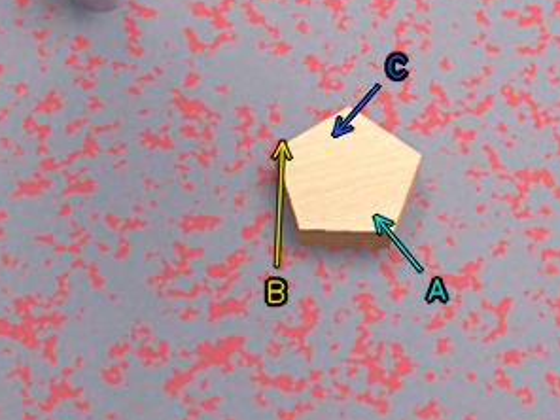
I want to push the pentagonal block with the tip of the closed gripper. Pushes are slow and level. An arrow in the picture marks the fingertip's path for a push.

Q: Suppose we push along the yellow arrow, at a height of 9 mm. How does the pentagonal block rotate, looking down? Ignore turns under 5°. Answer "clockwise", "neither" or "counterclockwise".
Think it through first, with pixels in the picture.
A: The push goes from [276, 266] to [282, 142].
In the picture, it goes mostly up.
The center of mass is at [347, 182].
The push's line passes left of the center of mass.
Pushing up, left of the center of mass, turns it clockwise.
Answer: clockwise
